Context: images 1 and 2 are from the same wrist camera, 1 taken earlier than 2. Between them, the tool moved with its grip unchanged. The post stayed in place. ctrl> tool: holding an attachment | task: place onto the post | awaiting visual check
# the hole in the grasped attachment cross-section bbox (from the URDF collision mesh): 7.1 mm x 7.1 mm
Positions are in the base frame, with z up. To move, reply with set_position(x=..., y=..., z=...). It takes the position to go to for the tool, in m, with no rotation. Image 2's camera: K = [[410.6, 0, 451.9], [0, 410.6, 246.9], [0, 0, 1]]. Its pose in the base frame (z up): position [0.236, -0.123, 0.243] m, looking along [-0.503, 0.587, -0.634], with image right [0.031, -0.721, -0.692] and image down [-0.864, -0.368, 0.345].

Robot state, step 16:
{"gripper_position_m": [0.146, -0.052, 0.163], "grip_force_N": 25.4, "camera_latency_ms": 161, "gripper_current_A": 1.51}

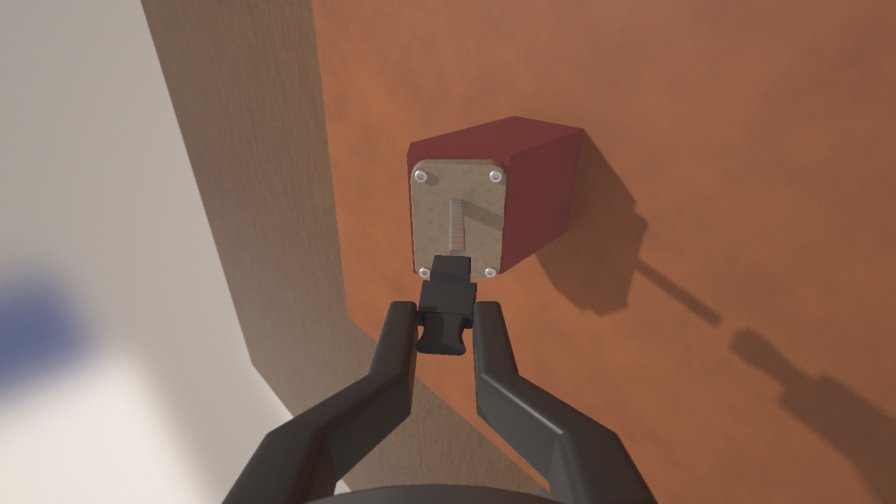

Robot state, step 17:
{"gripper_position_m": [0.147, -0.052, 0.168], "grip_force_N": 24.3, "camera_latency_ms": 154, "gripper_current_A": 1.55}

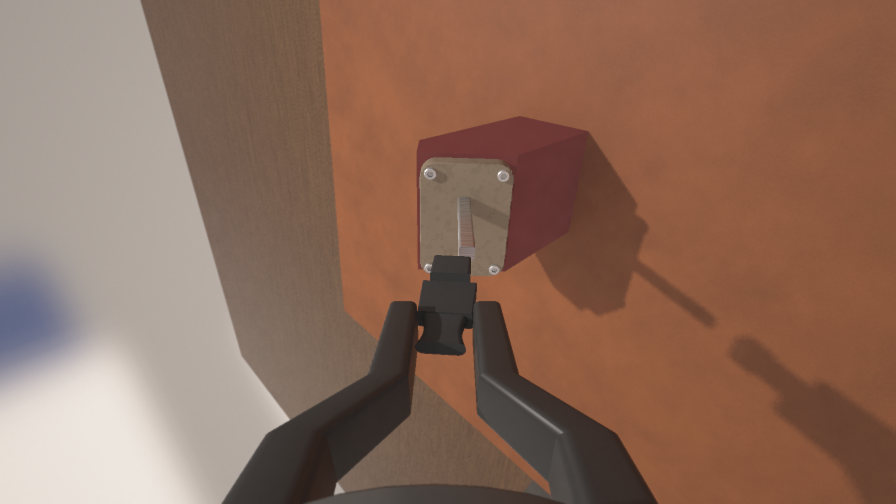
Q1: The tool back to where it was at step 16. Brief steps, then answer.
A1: Now at [0.147, -0.052, 0.168]
Move by [-0.001, 0.000, -0.005]
x: 0.147 - 0.001 = 0.146
y: -0.052 + 0.000 = -0.052
z: 0.168 - 0.005 = 0.163
=> set_position(x=0.146, y=-0.052, z=0.163)

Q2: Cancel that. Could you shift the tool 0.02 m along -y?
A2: set_position(x=0.147, y=-0.072, z=0.168)

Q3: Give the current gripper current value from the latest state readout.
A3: 1.55 A
